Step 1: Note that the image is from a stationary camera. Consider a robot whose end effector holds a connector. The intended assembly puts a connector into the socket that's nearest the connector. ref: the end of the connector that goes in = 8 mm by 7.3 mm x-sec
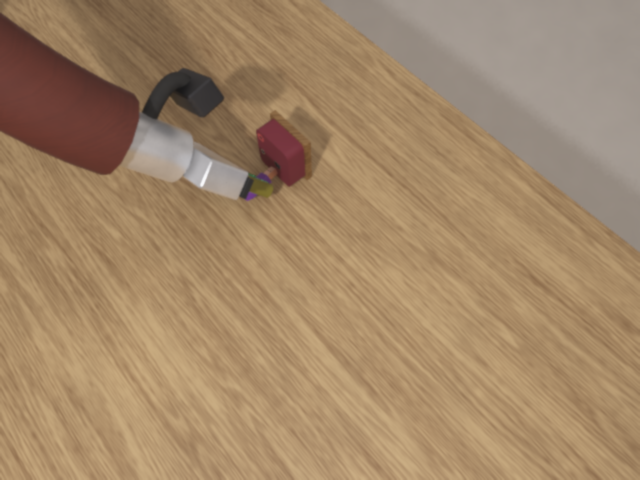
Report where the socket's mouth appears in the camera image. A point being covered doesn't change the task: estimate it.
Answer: (277, 165)

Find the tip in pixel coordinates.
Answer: (274, 170)

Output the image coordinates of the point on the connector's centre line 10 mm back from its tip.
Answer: (267, 176)

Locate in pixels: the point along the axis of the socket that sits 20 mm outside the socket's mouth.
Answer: (262, 176)

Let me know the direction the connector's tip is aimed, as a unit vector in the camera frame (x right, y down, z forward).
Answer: [0.70, -0.66, 0.29]

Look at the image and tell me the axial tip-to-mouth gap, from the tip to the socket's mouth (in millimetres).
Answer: 3.0

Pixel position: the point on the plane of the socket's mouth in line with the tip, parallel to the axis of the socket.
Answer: (277, 168)

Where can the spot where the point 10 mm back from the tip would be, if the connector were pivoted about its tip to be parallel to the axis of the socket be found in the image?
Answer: (267, 175)
